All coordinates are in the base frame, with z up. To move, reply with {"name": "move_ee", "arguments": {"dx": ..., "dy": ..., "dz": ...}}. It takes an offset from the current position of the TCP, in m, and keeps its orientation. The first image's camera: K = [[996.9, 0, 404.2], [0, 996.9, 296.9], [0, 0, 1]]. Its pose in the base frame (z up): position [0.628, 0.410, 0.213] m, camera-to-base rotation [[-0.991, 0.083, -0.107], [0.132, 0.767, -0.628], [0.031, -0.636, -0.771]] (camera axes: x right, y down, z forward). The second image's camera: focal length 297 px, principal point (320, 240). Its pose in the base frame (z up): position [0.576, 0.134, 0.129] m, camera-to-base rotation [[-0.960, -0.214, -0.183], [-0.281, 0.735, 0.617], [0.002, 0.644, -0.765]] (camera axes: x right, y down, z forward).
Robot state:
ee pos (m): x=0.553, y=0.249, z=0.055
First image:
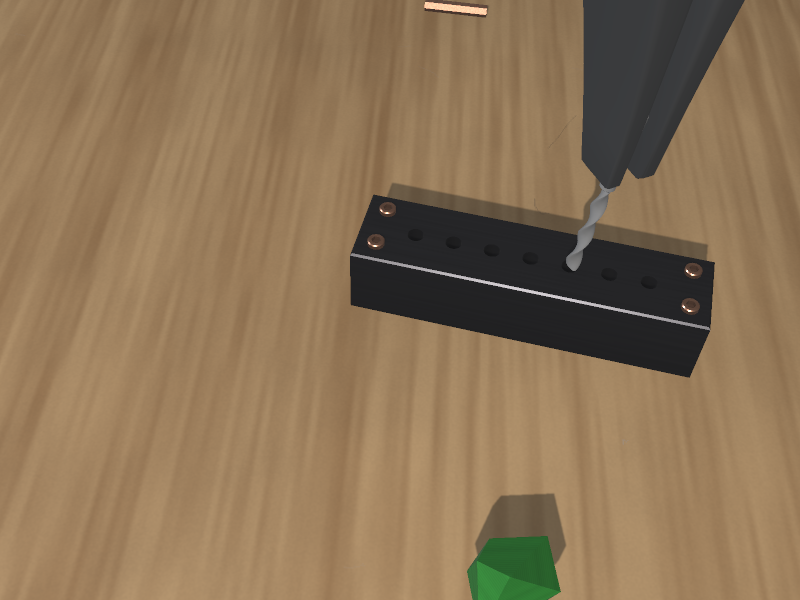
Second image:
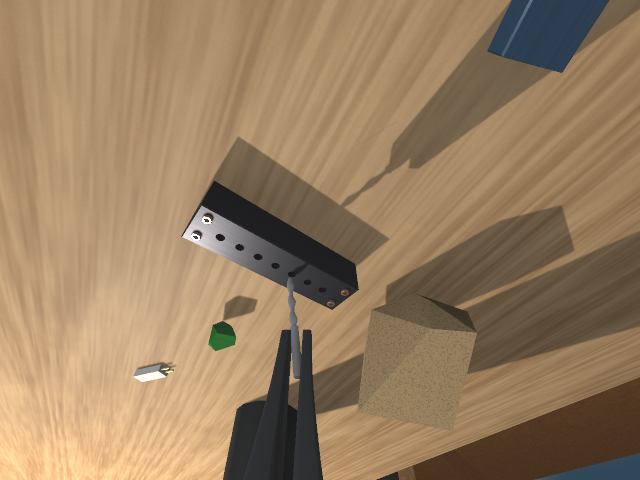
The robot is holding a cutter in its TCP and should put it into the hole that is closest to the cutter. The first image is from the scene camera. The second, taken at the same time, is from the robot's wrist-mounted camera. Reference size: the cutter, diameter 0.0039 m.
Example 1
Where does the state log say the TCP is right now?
x=0.553, y=0.249, z=0.055
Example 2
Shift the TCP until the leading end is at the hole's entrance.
{"name": "move_ee", "arguments": {"dx": 0.000, "dy": -0.002, "dz": -0.002}}
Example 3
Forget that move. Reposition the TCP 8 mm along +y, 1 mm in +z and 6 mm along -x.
{"name": "move_ee", "arguments": {"dx": -0.006, "dy": 0.008, "dz": 0.001}}
